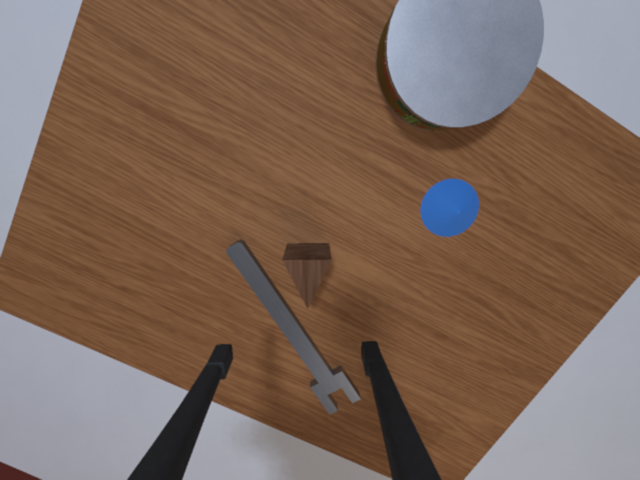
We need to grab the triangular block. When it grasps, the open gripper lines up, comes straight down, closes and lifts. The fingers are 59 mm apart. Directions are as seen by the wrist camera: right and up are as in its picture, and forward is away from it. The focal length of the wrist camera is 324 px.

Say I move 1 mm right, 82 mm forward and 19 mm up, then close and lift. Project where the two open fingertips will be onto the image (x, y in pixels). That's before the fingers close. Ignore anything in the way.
(265, 285) and (348, 283)

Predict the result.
It's held firmly, and lifts cleanly.

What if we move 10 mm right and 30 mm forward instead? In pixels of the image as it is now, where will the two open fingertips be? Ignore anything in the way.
(266, 332) and (373, 330)

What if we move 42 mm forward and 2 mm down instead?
(252, 331) and (352, 329)
